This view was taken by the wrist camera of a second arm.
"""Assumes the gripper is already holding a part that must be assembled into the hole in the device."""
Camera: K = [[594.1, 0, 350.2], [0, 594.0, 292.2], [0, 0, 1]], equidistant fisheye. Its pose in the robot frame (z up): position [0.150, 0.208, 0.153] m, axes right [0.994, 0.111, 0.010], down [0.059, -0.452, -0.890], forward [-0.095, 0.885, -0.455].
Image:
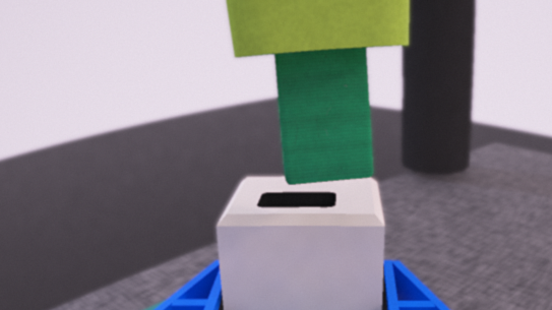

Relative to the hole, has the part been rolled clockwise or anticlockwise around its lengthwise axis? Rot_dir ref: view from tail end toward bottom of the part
anticlockwise
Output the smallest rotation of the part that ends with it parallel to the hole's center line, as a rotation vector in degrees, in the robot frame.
[3, 4, 0]
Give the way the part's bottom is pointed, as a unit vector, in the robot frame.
[0.08, -0.06, -1.00]
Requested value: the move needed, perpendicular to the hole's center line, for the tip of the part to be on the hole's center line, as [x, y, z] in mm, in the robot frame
[-9.1, 17.8, 0.0]
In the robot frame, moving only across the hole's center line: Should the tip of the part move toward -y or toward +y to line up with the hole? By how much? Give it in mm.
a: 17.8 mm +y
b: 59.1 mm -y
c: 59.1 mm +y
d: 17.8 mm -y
a
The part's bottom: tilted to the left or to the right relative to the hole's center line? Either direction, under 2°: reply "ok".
right
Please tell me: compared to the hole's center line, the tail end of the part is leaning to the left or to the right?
left
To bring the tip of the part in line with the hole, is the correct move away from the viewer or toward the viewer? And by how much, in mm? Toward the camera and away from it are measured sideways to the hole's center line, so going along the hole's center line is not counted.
away, 19.1 mm
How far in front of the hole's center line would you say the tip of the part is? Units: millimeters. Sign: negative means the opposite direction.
19.1
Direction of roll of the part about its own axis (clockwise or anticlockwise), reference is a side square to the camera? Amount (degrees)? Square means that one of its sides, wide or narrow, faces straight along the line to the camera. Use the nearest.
anticlockwise, 5°
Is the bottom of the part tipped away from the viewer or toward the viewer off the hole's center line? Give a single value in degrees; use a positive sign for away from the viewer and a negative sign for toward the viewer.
-4
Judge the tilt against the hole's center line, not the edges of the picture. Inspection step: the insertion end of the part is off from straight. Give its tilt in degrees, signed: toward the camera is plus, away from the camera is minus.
4°
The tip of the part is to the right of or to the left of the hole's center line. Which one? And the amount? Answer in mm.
right, 5.8 mm
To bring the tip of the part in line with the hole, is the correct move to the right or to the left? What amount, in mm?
left, 5.8 mm
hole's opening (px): (297, 199)
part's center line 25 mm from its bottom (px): (317, 30)
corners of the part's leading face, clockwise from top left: (286, 175), (364, 168), (372, 177), (287, 185)
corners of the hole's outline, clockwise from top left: (262, 192), (336, 191), (335, 207), (255, 207)
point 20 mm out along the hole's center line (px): (295, 103)
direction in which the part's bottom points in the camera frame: [0.06, 0.92, 0.39]
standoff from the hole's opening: 10.3 mm
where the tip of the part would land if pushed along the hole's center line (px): (328, 231)
